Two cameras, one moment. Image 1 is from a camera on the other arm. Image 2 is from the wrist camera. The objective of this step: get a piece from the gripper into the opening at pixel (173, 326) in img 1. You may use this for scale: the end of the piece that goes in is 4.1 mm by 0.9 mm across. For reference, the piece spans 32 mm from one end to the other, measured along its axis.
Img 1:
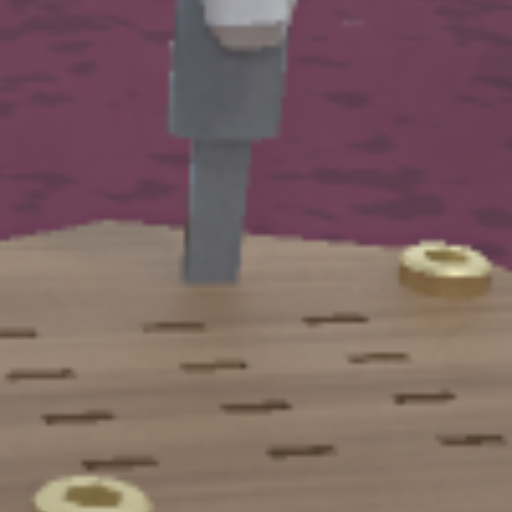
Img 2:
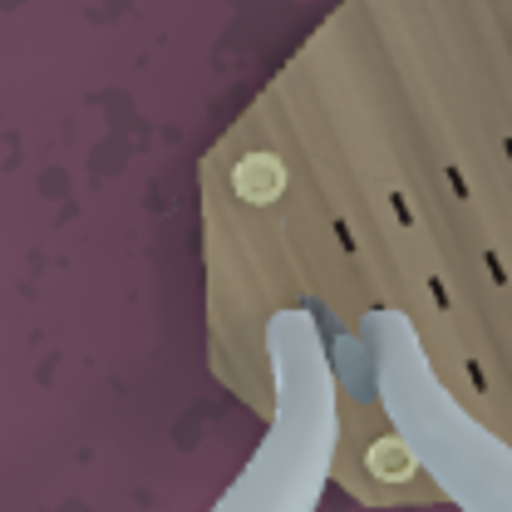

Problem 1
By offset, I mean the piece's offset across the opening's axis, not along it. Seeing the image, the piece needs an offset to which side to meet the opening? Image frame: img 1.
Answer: The left
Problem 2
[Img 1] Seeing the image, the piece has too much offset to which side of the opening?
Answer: The right
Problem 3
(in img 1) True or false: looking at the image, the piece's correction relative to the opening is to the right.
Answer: False
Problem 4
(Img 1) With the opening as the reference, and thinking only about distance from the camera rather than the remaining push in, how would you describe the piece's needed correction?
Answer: Closer to the camera
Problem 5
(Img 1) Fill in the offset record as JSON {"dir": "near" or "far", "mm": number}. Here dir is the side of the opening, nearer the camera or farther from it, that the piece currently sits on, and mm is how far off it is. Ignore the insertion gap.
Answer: {"dir": "far", "mm": 9.9}
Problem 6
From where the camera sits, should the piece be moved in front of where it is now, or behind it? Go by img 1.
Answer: in front
